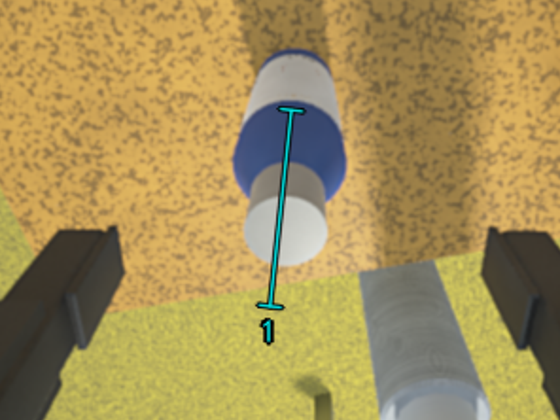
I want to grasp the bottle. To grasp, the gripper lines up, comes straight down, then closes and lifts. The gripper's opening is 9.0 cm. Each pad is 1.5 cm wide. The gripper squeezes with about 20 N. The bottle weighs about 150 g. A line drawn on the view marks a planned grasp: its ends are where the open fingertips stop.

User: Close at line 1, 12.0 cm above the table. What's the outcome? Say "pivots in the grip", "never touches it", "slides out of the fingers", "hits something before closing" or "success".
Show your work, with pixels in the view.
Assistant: Open fingertips: (270, 306) and (291, 110)
Way in: clear.
The fingers overlap it by 2.0 cm from their tips.
Width at the pads: 2.8 cm
Once gripped, the pads press on it head-on.
Weight: about 150 g
Center of mass: (292, 126), 0.2 cm horizontally from the middle of where it's gripped
The pads can hold that.
Answer: success
